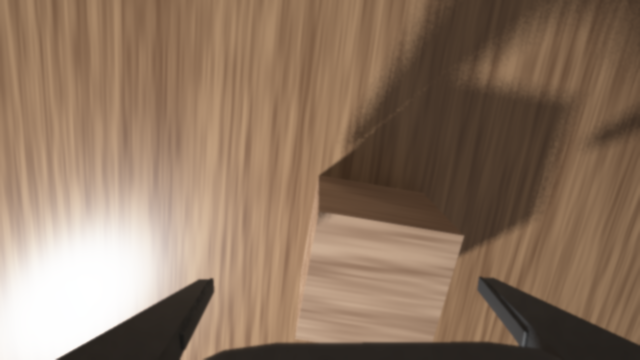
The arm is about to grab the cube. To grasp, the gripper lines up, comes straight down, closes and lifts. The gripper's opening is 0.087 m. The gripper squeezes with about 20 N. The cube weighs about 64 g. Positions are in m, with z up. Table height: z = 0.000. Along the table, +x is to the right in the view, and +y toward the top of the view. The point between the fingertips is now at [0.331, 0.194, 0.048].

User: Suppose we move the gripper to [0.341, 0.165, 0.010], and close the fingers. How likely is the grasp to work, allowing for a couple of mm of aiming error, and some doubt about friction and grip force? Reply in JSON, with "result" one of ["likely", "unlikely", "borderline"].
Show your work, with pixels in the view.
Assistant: Open fingertips: [264, 296] and [456, 295]
Their height above the table: 0.010 m
Way in: clear.
The fingers overlap it by 0.038 m from their tips.
They meet a corner or a slope.
That's too steep for friction to hold.
Answer: {"result": "unlikely"}

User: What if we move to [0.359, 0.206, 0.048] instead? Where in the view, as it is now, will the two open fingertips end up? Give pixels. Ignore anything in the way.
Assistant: [299, 248] and [569, 247]

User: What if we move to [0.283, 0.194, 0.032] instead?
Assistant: [97, 259] and [330, 258]

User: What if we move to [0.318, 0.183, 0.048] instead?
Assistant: [177, 312] and [435, 310]

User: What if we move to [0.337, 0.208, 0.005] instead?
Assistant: [253, 201] and [454, 201]
